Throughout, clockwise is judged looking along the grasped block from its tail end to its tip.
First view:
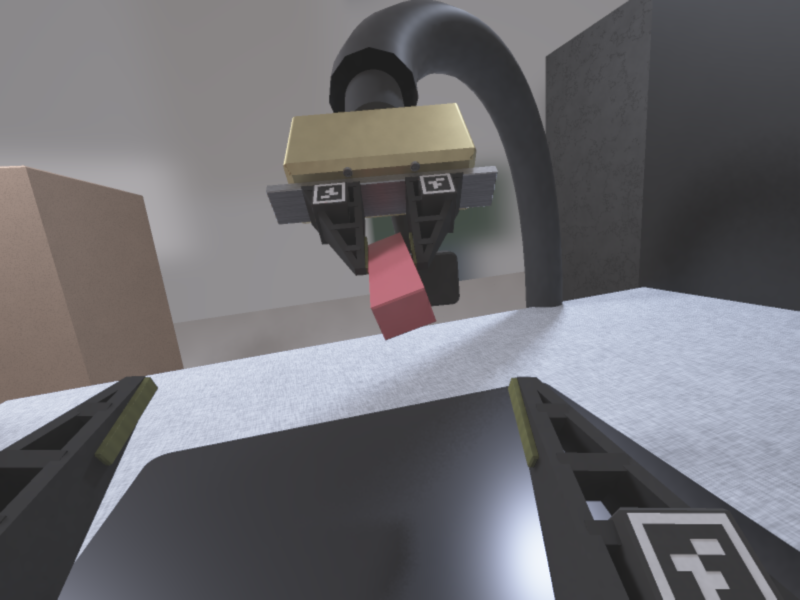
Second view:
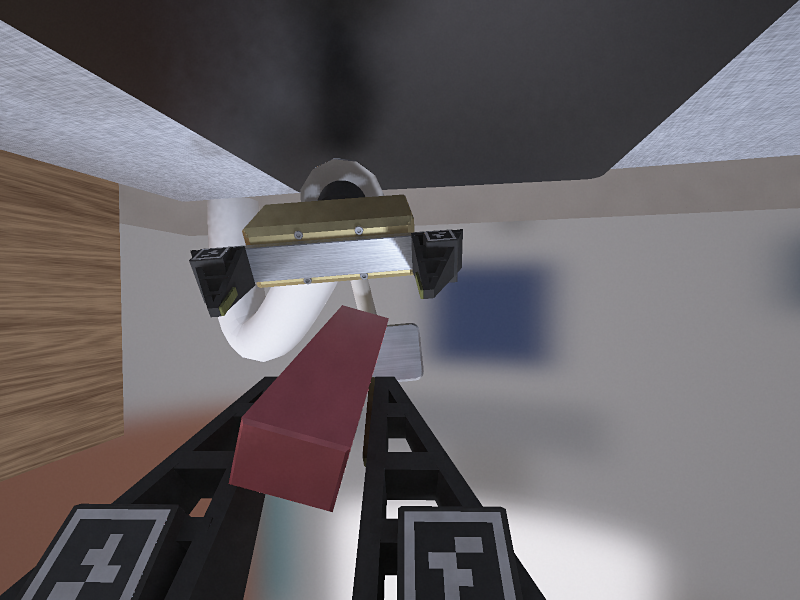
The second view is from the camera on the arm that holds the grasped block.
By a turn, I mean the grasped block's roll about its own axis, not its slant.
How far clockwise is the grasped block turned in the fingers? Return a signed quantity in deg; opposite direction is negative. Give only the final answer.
15.9

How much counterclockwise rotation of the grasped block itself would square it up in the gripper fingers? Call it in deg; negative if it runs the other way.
15.9
